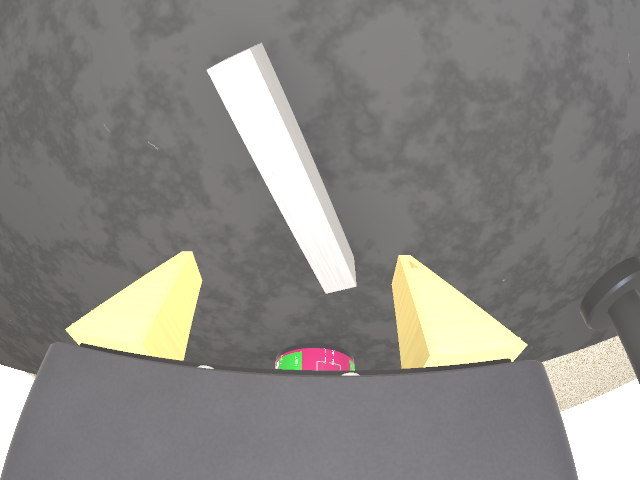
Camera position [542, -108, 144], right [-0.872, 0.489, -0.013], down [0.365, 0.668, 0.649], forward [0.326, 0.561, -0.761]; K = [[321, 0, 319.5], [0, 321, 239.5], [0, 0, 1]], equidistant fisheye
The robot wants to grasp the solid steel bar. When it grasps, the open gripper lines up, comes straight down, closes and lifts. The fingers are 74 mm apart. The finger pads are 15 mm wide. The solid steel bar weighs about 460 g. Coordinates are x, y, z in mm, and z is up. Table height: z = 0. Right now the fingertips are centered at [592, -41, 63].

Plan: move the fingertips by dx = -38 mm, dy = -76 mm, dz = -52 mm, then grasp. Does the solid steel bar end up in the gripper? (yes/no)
no

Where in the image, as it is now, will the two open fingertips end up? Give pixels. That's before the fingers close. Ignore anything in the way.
[195, 17] and [383, 10]

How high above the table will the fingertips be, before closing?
11 mm
